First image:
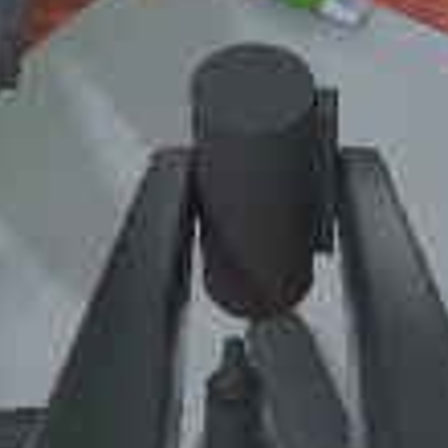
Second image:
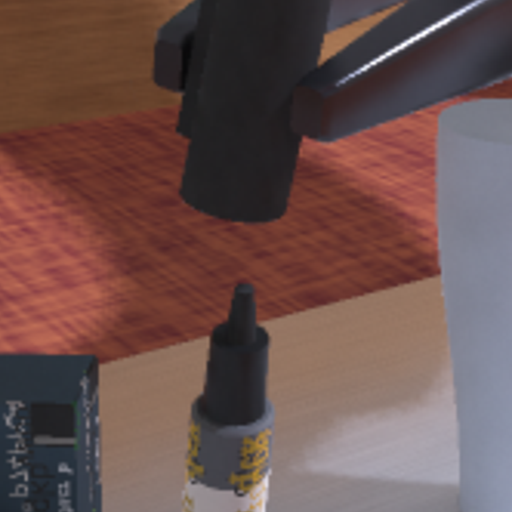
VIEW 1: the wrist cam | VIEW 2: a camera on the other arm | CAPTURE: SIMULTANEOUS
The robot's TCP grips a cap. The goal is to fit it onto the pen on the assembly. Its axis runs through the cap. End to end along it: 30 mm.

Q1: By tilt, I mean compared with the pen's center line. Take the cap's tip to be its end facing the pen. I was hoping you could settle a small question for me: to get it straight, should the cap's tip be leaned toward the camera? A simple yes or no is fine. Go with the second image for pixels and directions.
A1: No
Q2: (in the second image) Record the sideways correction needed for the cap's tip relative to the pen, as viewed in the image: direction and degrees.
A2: Right, 6°
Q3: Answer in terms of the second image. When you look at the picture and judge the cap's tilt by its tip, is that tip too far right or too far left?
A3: The tip is too far left.
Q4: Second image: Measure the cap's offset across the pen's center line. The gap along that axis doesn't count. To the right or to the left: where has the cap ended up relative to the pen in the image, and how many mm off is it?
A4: To the left, 2.4 mm
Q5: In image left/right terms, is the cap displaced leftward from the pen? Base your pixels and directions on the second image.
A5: Yes
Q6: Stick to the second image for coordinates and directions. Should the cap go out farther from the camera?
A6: No
